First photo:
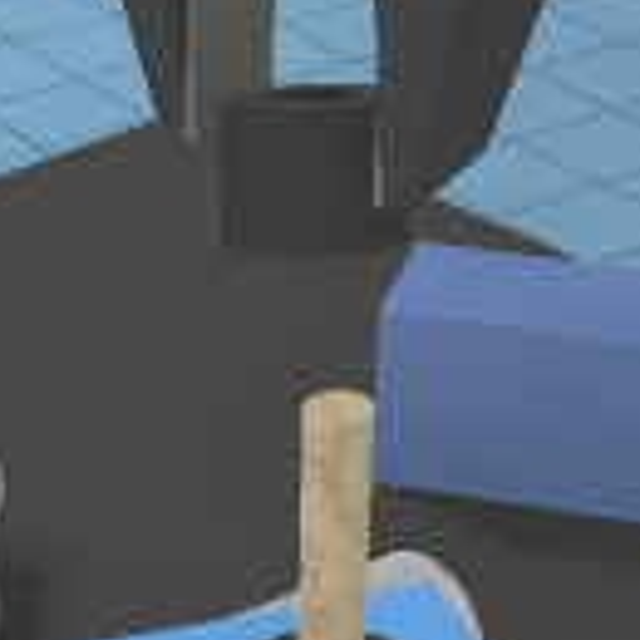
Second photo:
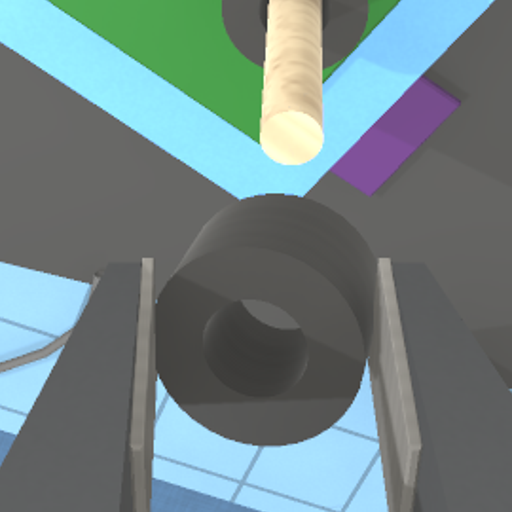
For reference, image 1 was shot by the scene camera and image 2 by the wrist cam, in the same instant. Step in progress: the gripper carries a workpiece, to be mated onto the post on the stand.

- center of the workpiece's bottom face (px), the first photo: (315, 240)
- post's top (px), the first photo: (339, 407)
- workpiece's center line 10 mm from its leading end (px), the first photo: (315, 139)
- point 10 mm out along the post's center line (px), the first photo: (342, 322)
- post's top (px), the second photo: (291, 138)
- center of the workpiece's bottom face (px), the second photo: (283, 285)
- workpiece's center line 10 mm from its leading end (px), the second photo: (264, 328)
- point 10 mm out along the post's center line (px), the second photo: (290, 186)
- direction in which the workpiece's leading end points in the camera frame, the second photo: [0.24, -0.28, 0.93]
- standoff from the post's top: 21.1 mm
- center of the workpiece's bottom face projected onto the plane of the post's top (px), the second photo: (286, 174)
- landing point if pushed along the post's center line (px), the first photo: (310, 425)
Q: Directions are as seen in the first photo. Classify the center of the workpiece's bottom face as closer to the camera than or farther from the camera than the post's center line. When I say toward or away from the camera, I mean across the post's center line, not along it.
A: closer
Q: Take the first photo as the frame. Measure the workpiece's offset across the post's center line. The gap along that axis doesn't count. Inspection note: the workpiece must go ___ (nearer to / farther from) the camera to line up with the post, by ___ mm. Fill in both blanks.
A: Farther from, 4.1 mm
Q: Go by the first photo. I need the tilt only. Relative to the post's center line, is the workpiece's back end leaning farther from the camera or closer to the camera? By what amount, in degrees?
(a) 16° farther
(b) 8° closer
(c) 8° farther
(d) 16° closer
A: a
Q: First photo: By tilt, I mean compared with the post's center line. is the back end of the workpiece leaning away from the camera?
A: yes
